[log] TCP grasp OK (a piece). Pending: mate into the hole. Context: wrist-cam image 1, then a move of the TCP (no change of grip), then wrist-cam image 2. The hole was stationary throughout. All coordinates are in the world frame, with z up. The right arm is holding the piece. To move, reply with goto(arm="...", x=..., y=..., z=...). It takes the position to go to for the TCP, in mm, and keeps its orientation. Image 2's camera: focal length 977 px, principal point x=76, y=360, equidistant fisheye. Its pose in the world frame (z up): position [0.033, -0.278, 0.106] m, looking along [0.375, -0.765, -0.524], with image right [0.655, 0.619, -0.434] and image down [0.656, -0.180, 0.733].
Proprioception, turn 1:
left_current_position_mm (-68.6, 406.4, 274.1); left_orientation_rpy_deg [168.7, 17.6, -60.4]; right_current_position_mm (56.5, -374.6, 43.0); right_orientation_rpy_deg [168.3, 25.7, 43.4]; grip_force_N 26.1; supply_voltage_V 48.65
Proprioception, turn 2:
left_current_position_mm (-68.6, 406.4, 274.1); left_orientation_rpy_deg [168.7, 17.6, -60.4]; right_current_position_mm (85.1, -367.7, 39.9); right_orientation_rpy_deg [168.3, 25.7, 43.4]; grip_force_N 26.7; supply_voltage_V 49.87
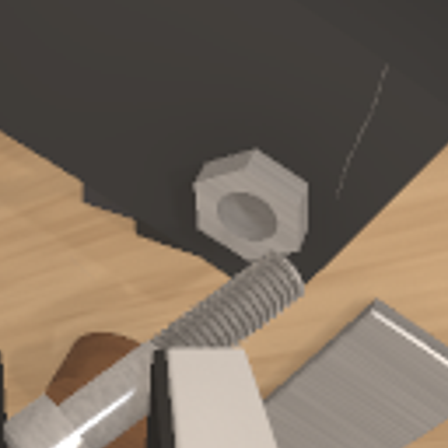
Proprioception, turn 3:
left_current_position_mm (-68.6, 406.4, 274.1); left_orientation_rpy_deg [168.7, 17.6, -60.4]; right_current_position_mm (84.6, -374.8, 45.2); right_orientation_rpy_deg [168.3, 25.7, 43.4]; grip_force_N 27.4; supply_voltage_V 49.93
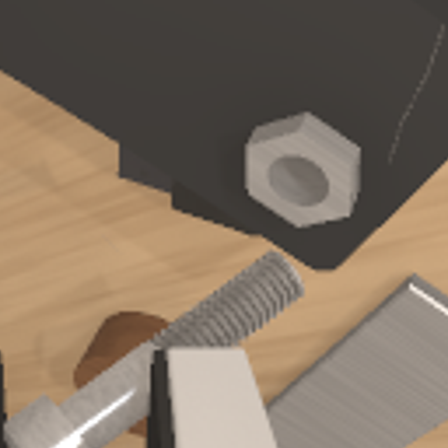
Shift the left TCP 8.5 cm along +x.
goto(arm="left", x=16.4, y=406.4, z=274.1)
